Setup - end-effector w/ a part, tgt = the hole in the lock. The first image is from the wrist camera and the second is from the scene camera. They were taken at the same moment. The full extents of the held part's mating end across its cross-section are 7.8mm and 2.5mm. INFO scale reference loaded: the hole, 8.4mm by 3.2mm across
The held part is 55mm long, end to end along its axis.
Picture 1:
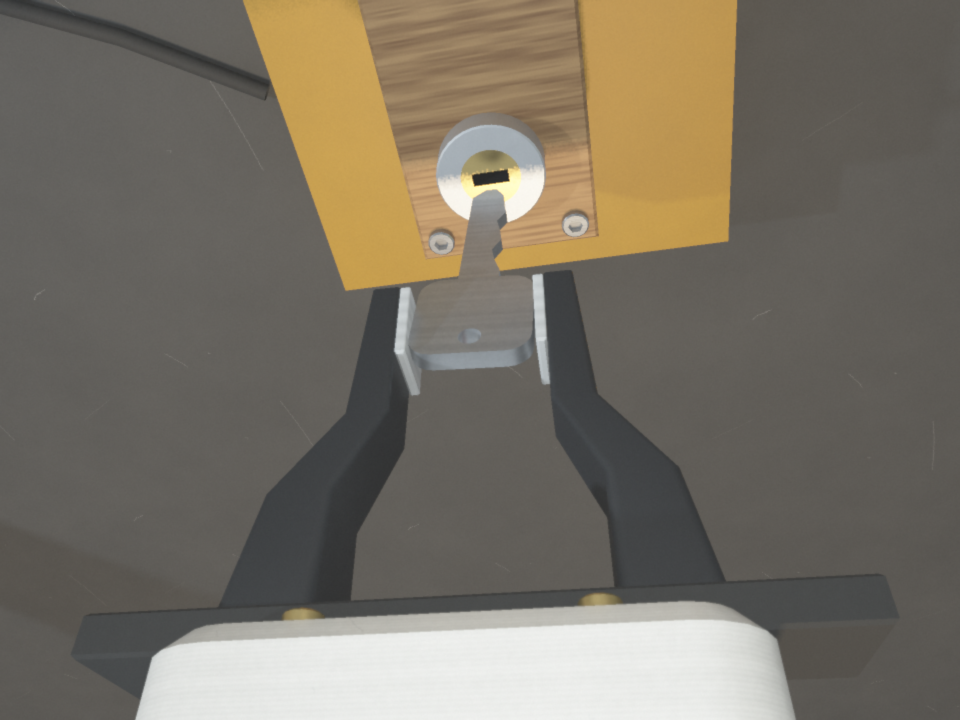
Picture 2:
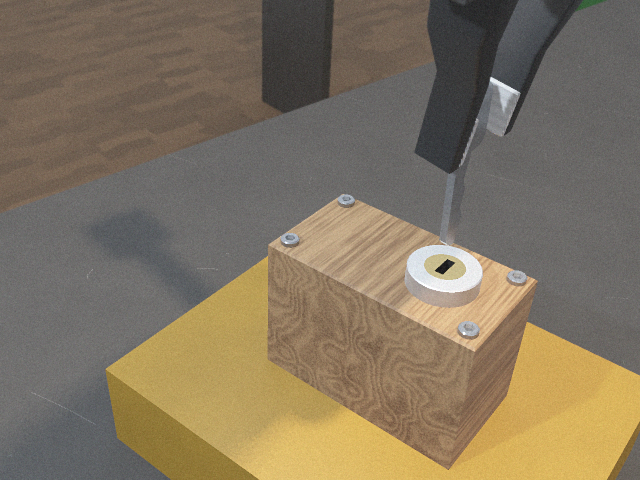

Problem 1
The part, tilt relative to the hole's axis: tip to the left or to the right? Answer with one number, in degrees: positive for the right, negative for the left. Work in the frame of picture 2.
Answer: 1.3
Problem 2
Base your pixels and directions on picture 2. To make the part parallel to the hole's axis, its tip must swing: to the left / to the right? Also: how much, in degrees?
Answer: left, 1.3 deg
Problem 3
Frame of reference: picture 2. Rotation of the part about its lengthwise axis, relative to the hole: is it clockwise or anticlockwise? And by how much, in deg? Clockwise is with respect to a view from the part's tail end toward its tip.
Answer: clockwise, 1.9 deg
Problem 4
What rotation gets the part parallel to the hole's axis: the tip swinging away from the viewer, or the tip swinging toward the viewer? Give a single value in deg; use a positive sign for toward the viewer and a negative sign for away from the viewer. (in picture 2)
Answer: 2.7
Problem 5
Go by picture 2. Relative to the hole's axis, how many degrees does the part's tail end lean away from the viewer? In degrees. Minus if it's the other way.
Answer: -2.7
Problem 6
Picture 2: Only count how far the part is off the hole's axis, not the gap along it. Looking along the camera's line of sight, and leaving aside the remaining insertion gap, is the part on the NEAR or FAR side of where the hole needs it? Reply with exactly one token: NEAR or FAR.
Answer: FAR
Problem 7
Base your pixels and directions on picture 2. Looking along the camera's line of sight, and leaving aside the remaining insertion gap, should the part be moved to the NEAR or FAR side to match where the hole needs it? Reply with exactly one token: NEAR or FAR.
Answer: NEAR
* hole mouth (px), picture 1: (490, 178)
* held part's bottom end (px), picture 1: (492, 194)
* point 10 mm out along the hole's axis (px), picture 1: (489, 199)
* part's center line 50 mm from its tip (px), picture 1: (471, 341)
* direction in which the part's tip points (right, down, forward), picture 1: [0.09, -0.66, 0.75]
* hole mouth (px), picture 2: (444, 266)
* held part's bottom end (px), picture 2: (448, 243)
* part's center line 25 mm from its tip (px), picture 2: (457, 178)
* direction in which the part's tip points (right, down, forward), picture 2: [-0.01, 0.78, 0.62]
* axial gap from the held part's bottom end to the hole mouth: 9.0 mm
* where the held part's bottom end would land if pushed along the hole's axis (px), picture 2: (444, 265)
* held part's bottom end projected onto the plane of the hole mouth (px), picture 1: (493, 174)
